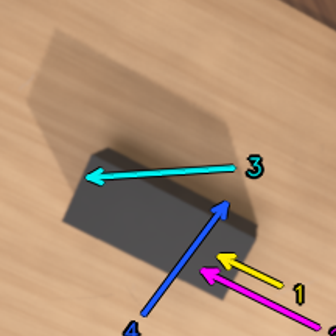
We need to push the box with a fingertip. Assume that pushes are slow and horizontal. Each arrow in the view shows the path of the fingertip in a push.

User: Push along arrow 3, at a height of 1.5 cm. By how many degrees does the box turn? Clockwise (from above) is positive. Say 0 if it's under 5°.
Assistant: -22
